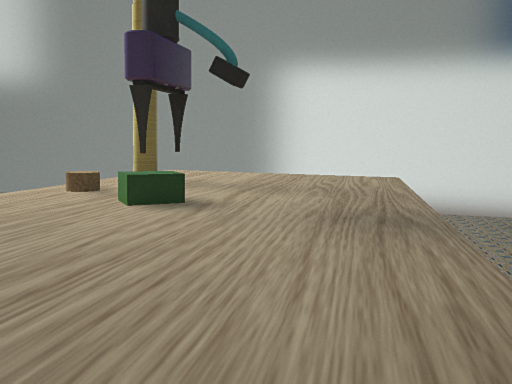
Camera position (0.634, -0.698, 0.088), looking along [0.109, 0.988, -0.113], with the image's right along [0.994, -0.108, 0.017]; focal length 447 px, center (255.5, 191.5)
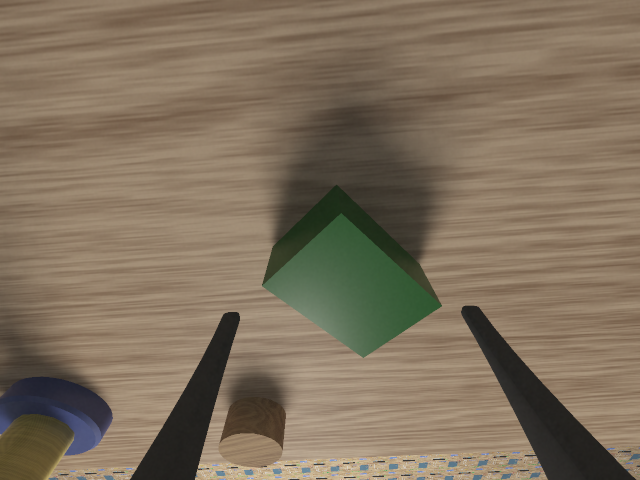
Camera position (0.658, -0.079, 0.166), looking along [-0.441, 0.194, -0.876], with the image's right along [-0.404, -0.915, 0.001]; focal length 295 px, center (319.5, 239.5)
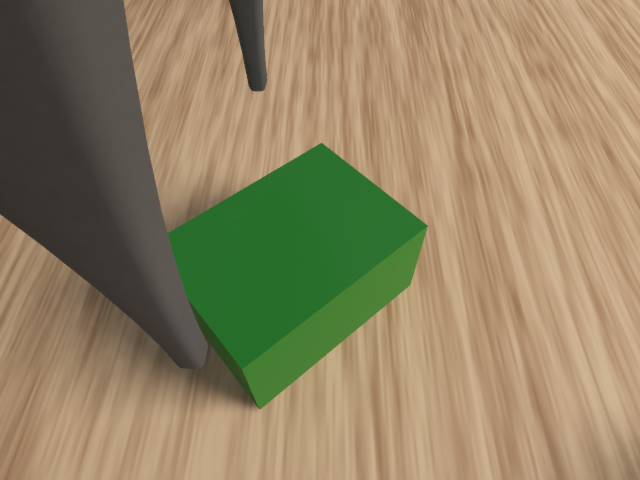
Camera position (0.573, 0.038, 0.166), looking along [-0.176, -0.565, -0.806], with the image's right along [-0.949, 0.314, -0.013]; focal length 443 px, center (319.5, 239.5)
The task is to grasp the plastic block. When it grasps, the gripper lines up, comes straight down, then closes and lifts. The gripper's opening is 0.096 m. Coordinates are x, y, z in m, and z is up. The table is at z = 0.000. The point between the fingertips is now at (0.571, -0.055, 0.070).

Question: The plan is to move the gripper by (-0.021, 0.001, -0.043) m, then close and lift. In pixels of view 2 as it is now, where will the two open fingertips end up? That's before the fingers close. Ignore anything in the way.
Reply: (273, 288) and (435, 284)

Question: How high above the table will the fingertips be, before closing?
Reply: 0.026 m

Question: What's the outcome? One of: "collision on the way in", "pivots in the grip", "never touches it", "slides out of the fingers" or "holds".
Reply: holds
